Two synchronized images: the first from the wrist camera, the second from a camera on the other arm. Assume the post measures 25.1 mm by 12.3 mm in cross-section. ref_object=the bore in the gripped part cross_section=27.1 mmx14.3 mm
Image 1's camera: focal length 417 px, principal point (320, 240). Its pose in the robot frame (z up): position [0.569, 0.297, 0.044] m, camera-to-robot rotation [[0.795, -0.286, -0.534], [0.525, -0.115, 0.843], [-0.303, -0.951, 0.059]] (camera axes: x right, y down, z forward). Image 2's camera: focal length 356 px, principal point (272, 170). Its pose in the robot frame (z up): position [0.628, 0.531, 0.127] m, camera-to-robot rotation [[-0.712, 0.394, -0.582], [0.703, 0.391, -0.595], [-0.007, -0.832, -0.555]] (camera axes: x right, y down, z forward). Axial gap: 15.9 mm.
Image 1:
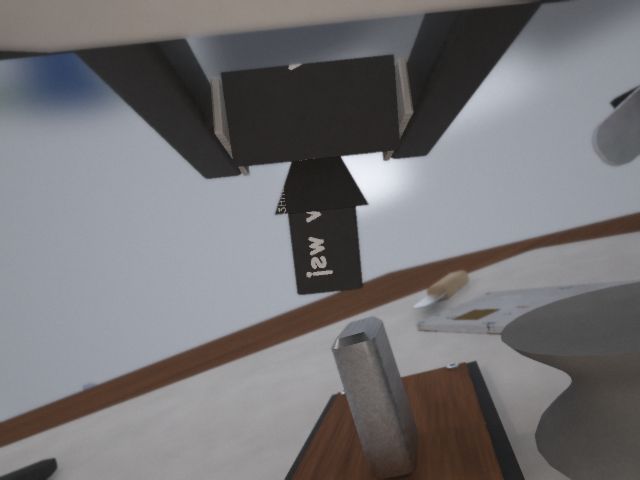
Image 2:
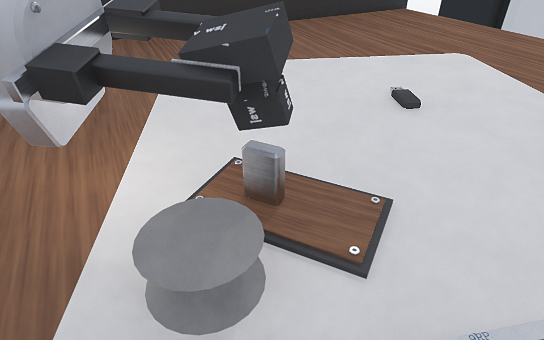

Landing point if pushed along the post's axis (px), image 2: (266, 143)
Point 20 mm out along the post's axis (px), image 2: (262, 114)
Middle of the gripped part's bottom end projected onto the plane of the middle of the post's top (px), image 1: (344, 329)
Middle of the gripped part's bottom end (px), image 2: (266, 119)
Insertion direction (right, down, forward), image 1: [0.30, 0.95, -0.06]

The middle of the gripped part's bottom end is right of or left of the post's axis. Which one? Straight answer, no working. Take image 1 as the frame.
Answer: Left

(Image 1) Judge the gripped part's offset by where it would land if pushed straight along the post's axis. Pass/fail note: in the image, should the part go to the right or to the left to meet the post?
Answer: To the right
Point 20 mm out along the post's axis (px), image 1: (334, 259)

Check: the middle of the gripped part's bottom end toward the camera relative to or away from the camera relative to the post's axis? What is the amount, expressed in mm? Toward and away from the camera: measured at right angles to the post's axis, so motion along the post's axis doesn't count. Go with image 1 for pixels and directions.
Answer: Away, 1.1 mm

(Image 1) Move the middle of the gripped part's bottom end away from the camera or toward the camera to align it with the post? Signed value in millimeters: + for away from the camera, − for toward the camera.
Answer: -1.1

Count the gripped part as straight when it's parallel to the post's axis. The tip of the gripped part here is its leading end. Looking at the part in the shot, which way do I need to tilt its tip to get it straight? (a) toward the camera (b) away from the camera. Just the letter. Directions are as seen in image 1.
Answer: a

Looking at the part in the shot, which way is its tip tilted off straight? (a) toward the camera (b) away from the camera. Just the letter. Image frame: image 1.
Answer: b
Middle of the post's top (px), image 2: (263, 146)
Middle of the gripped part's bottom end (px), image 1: (327, 276)
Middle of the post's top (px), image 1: (356, 326)

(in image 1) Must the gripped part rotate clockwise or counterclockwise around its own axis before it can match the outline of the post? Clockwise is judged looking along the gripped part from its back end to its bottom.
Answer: Clockwise

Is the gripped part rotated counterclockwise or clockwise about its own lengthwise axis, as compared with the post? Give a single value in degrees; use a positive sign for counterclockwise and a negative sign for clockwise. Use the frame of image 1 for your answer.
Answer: 13.2
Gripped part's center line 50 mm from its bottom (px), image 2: (234, 33)

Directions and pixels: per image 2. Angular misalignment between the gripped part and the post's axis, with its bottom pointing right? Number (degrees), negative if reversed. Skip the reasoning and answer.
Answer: 16.5

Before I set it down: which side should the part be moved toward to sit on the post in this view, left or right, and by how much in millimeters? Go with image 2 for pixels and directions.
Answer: Left, 2.0 millimeters

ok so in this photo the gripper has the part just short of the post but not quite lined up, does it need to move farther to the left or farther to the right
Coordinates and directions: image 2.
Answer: farther to the left
